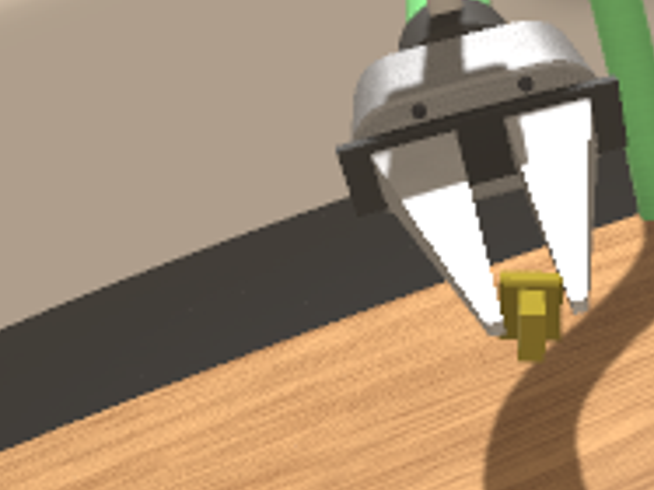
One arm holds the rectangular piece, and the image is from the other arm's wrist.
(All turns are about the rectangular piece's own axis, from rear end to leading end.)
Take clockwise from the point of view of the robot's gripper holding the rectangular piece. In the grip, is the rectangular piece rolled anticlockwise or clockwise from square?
anticlockwise

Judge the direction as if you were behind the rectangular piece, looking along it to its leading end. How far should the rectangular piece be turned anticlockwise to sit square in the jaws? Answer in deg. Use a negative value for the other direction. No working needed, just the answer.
-16

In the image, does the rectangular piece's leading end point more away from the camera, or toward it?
toward

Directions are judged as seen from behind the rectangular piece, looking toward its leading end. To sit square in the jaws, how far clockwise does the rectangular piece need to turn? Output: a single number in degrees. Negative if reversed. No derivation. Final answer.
16

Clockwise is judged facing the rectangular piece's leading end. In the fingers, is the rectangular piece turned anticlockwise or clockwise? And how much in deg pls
16° clockwise
